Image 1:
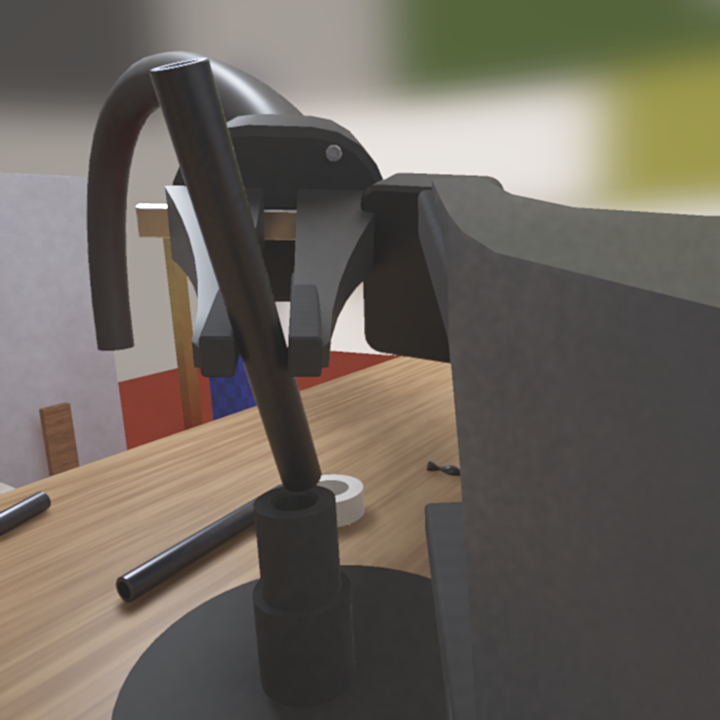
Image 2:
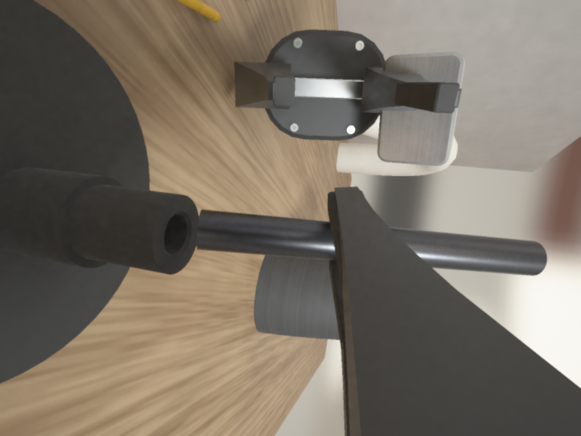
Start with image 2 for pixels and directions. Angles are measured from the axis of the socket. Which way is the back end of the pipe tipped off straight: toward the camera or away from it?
The back end is tipped away from the camera.
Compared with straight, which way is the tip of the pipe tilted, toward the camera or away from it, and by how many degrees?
Toward the camera, 21.6°
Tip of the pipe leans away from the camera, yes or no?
No
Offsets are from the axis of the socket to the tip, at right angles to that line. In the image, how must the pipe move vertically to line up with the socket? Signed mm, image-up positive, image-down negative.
-2 mm
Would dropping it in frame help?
Yes
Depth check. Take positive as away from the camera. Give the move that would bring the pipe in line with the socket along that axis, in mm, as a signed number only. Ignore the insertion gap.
+1
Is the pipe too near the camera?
Yes
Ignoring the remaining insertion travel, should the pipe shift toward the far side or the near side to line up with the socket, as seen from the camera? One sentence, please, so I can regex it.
It should shift toward the far side.
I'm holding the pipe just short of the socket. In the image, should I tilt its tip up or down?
Up
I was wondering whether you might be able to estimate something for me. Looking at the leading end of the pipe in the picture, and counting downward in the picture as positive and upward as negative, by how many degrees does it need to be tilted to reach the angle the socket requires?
-4.1°
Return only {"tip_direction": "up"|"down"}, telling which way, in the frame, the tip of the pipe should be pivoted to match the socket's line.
{"tip_direction": "up"}
